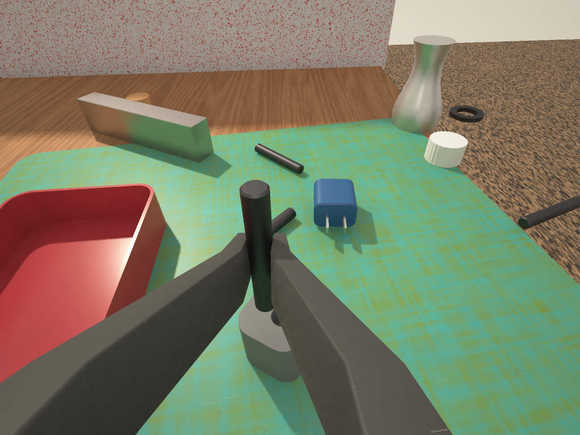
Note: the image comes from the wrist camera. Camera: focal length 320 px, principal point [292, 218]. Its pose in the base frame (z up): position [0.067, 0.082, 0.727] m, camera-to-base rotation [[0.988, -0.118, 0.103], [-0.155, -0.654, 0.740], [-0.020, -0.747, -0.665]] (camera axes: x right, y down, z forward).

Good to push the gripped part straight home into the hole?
Not yet. Move the gripped part 7.1 mm right and 4.0 mm away from the camera. Then push it straight in.
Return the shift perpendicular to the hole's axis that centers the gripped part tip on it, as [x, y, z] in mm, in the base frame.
[7.2, 3.8, 0.0]
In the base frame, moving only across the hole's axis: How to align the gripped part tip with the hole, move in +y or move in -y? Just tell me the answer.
+y
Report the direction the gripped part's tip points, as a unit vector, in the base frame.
[-0.02, 0.01, -1.00]
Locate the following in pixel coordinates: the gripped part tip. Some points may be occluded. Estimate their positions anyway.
[265, 303]
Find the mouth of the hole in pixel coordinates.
[282, 315]
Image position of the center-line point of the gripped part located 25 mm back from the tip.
[262, 266]
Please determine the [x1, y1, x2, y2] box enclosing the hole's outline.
[271, 305, 294, 326]
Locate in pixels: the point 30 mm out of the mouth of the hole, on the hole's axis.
[279, 277]
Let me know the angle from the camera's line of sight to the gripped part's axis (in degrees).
34
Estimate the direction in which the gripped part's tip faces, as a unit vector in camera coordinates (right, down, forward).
[0.00, 0.75, 0.67]
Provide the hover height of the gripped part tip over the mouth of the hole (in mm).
17.9
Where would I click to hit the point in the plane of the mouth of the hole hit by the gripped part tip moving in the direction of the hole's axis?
[268, 325]
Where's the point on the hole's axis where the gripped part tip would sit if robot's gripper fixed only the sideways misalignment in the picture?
[281, 293]
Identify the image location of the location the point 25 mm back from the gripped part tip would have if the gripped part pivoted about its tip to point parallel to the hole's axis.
[260, 266]
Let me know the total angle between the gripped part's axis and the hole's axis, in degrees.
1
